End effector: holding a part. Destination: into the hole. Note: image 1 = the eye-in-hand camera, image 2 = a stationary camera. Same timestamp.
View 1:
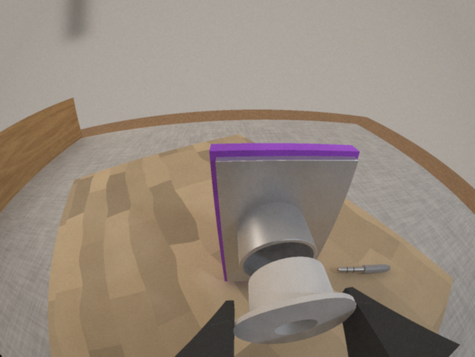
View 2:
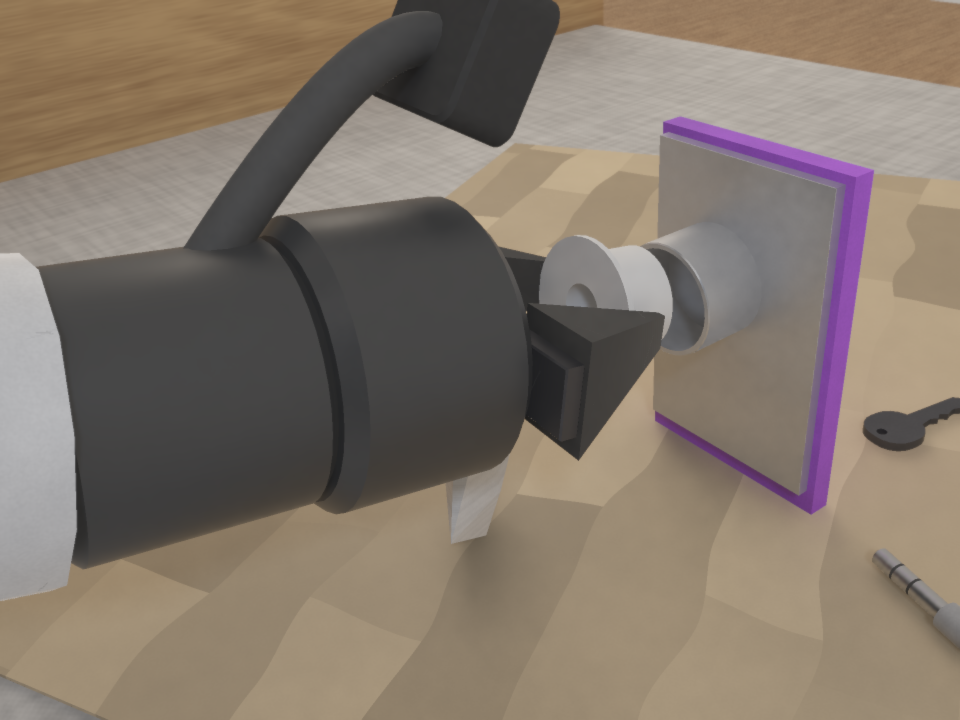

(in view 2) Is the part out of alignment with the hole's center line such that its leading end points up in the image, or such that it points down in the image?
down

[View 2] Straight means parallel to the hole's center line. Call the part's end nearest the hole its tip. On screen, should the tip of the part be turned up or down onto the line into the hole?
up

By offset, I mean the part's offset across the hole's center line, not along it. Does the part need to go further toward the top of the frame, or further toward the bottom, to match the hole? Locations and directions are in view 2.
Further toward the bottom

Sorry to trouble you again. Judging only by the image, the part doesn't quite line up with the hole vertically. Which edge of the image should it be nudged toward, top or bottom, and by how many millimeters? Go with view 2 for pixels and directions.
Bottom, 5 mm

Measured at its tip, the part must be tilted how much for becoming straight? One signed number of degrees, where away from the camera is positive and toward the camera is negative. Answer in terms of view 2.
-3°

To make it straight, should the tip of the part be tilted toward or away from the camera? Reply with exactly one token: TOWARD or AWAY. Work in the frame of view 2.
TOWARD

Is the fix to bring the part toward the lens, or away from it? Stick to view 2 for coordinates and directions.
Away from the lens, 4 mm.
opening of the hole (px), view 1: (279, 263)
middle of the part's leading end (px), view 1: (287, 281)
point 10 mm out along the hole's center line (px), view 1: (282, 281)
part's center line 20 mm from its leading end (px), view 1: (295, 322)
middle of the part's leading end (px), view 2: (636, 297)
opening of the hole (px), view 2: (664, 300)
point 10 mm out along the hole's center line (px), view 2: (642, 309)
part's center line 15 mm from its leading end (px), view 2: (600, 304)
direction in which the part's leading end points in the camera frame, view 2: [0.84, -0.19, 0.50]
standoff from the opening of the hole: 13 mm
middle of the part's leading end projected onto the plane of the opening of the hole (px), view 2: (665, 284)
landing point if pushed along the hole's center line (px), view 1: (281, 257)

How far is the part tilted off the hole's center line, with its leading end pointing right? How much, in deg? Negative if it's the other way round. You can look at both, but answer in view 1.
1
